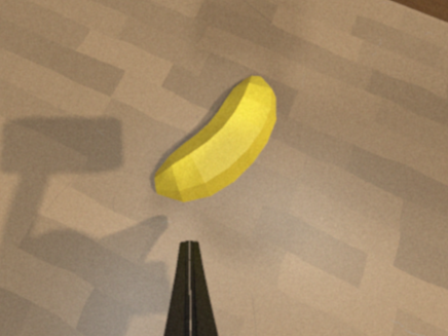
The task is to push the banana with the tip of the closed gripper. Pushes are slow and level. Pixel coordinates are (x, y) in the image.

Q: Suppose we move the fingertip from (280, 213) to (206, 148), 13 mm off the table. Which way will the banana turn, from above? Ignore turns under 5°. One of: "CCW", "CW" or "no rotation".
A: CW
